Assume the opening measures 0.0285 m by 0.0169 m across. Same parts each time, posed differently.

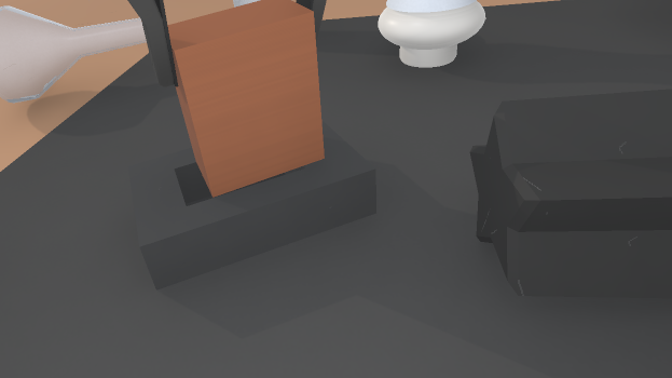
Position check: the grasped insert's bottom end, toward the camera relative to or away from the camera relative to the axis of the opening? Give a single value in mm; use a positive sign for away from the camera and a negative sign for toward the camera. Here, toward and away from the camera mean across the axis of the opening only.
1.0
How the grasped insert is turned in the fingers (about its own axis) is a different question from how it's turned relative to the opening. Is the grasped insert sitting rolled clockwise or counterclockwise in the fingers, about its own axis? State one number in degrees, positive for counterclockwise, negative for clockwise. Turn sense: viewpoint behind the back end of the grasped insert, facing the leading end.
0
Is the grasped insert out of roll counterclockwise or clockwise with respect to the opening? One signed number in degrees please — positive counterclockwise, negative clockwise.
2
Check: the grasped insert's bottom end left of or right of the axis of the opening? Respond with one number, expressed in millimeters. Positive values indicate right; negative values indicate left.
5.4
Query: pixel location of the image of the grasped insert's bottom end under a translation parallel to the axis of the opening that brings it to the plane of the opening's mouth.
(258, 162)
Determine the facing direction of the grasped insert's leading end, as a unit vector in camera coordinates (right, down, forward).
[0.16, 0.82, 0.55]

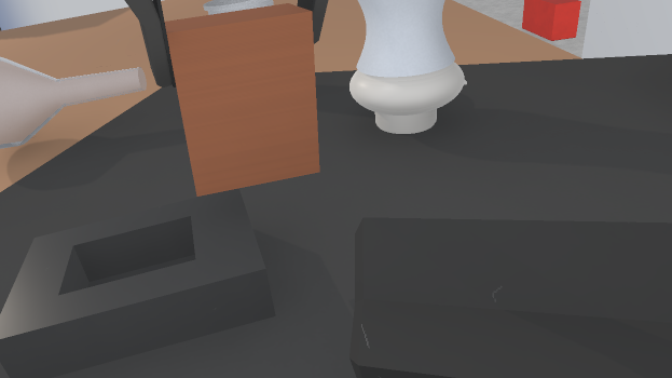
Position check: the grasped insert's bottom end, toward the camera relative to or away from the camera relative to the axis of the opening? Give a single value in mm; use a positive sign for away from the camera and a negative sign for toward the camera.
5.2
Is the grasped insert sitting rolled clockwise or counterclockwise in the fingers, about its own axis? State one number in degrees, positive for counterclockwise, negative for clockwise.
-7
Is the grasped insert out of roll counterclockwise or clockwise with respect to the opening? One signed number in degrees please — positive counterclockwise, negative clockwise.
1
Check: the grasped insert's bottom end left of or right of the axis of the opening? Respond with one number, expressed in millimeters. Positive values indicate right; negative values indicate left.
31.6
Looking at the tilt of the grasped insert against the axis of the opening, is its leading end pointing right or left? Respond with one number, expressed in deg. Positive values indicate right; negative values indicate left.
-4
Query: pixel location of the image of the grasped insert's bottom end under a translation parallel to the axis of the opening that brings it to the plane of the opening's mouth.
(258, 200)
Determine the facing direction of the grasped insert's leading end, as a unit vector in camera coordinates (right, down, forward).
[0.12, 0.90, 0.42]

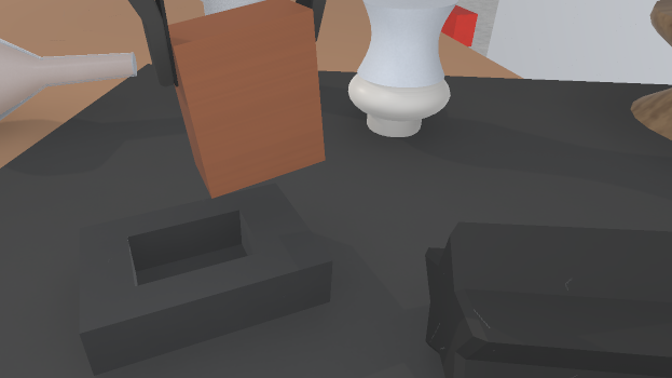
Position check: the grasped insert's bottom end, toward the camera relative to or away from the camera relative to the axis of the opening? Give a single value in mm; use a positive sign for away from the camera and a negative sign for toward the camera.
10.4
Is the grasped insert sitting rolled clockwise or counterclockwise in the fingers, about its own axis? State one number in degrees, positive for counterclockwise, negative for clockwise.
0
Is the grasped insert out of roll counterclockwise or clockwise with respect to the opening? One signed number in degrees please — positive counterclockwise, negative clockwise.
0
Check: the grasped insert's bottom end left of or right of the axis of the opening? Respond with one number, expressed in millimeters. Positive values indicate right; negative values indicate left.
17.1
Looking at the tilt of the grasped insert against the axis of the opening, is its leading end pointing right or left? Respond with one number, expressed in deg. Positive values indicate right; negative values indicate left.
7
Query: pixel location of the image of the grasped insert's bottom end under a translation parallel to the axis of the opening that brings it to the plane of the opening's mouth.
(259, 210)
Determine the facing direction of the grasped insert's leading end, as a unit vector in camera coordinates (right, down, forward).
[0.17, 0.84, 0.51]

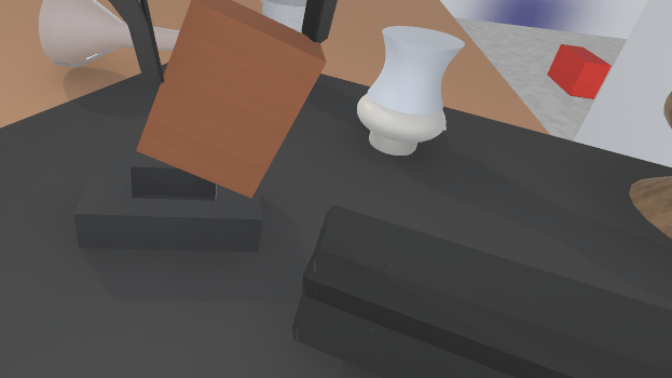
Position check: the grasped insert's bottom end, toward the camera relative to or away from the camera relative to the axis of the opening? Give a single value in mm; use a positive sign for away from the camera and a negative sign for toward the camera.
-26.3
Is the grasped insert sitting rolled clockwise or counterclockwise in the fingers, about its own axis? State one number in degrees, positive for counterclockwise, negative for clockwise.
-26
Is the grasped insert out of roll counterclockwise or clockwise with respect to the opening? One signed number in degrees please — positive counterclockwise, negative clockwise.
-7
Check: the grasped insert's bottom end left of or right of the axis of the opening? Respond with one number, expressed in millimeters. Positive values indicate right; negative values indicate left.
7.7
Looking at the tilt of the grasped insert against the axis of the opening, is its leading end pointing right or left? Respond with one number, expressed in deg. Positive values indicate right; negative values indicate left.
-19
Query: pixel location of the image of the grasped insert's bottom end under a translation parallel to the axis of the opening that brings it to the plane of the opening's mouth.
(197, 239)
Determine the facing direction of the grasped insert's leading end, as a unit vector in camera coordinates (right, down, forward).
[-0.40, 0.79, 0.45]

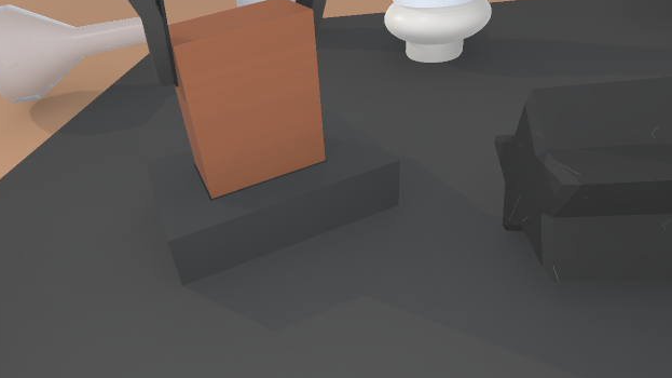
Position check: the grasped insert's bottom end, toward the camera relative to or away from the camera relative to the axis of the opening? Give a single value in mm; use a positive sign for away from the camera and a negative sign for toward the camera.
0.0
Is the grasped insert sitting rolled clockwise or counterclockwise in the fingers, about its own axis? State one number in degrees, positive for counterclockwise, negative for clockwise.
0
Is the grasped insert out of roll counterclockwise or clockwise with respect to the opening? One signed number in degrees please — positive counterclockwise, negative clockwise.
0
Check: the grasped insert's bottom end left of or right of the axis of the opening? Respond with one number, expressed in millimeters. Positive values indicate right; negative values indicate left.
0.0
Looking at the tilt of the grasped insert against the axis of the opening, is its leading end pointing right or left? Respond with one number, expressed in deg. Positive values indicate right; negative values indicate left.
0
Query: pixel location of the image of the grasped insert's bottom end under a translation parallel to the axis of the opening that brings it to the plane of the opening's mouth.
(258, 162)
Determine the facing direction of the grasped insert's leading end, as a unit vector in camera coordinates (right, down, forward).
[0.17, 0.84, 0.51]

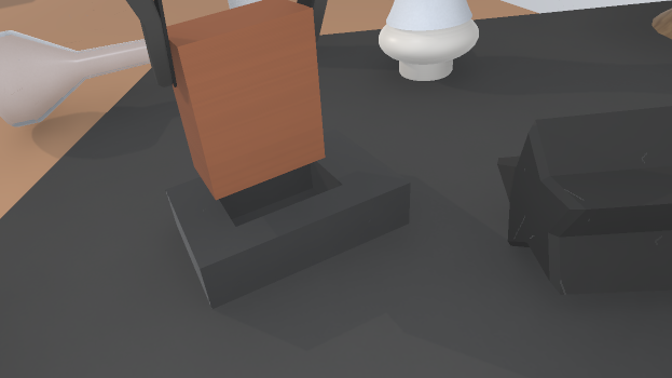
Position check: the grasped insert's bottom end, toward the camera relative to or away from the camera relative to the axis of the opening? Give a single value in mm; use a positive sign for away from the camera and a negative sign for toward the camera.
-1.4
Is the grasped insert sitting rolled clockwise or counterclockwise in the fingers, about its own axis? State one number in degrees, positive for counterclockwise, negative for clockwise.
4
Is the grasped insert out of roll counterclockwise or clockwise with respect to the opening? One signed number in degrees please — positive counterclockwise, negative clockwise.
1
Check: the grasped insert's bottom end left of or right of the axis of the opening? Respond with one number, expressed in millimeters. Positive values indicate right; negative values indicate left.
-3.4
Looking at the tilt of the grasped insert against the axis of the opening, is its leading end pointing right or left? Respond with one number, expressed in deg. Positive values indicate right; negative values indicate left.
0
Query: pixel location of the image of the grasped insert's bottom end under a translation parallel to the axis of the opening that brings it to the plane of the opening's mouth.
(263, 192)
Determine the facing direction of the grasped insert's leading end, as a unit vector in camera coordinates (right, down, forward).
[0.17, 0.84, 0.51]

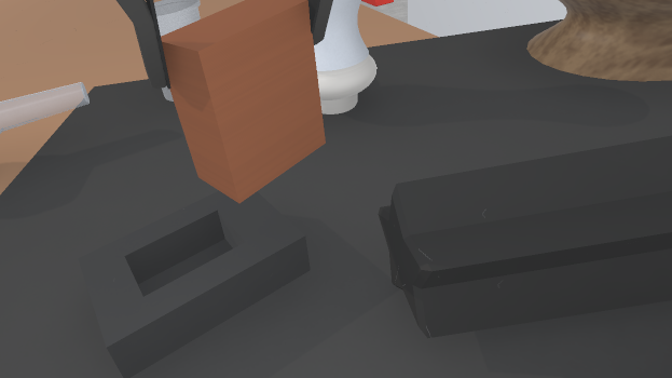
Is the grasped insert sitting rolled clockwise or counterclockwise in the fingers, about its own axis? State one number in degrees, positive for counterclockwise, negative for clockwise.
21
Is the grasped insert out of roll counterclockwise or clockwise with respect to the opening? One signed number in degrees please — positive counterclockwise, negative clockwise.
10
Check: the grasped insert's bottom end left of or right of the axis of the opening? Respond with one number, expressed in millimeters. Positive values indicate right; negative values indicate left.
24.8
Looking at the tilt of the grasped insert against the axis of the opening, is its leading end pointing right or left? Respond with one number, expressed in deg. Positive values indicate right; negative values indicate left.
2
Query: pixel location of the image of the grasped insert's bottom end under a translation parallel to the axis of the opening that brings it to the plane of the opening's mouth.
(274, 226)
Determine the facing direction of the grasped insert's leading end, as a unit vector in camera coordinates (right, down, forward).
[0.20, 0.82, 0.53]

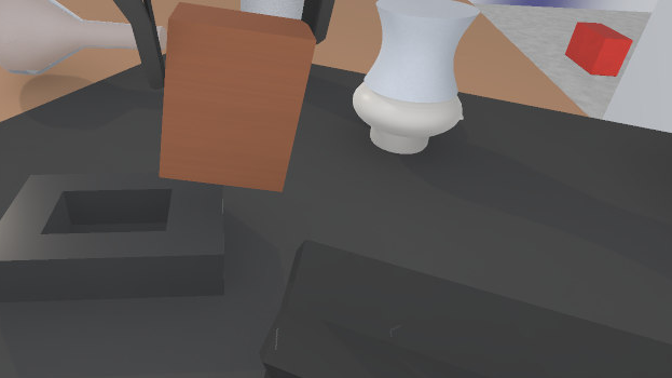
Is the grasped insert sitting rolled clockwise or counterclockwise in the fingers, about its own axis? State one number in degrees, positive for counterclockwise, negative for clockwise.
-19
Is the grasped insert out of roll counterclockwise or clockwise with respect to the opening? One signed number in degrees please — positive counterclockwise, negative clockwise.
-3
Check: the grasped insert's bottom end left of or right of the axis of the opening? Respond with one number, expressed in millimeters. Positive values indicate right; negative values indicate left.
27.5
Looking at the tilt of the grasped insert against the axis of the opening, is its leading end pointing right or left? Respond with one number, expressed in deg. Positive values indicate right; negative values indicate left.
-8
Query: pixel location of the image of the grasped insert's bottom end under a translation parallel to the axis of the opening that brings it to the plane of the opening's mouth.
(223, 204)
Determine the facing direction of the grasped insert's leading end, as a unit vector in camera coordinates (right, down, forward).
[-0.14, 0.86, 0.49]
